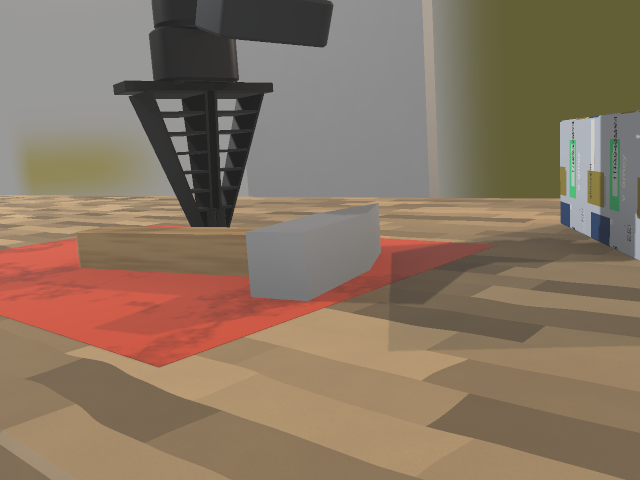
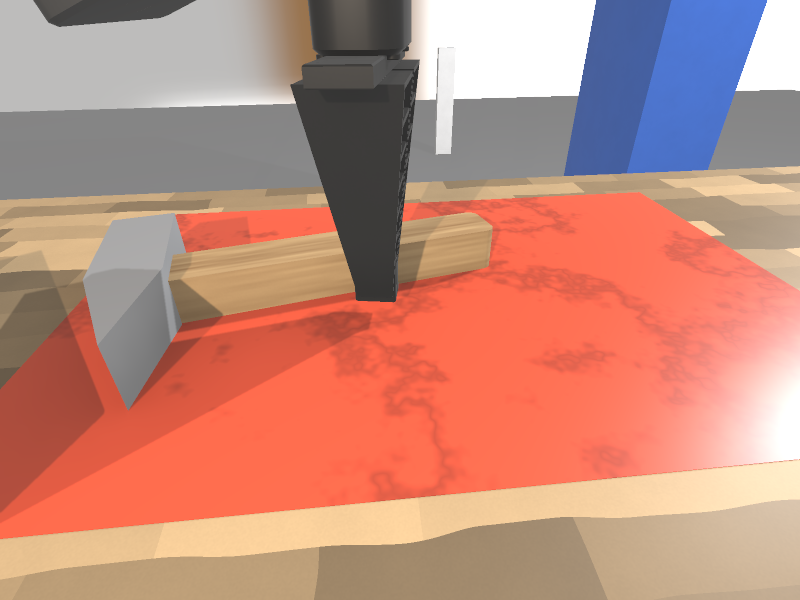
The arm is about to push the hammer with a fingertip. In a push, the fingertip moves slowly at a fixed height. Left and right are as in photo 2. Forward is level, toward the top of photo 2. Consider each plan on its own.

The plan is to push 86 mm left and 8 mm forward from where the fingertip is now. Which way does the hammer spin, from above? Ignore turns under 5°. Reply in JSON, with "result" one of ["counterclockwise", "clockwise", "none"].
{"result": "counterclockwise"}

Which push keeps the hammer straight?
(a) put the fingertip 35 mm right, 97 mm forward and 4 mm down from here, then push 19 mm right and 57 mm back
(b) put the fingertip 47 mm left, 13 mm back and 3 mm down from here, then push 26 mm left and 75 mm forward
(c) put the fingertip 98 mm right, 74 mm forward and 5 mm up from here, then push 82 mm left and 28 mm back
(c)

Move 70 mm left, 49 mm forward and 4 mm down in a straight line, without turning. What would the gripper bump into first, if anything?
The hammer

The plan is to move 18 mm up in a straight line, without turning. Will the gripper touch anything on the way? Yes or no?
No

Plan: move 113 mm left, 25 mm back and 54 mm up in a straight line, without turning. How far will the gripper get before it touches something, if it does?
All the way
